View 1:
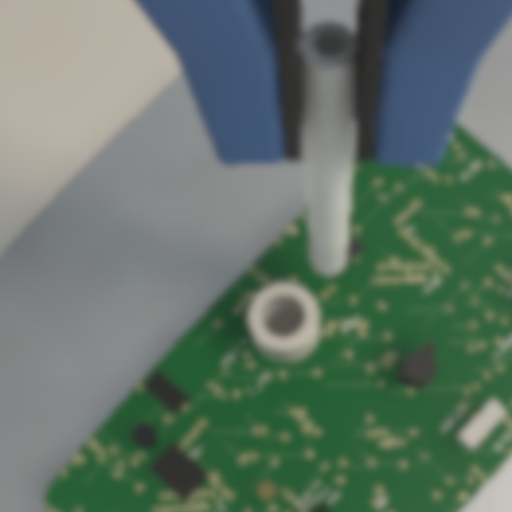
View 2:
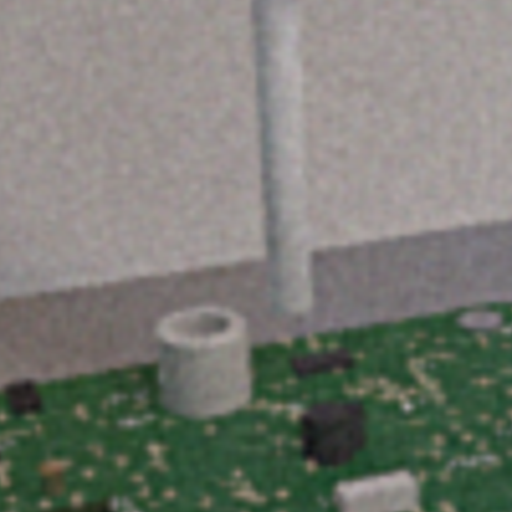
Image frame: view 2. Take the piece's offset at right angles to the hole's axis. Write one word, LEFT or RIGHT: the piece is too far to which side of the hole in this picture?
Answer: RIGHT
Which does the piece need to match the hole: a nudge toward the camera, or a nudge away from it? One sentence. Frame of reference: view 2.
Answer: It needs a nudge toward the camera.
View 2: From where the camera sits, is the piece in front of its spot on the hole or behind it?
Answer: behind
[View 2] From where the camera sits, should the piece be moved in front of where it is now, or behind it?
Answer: in front
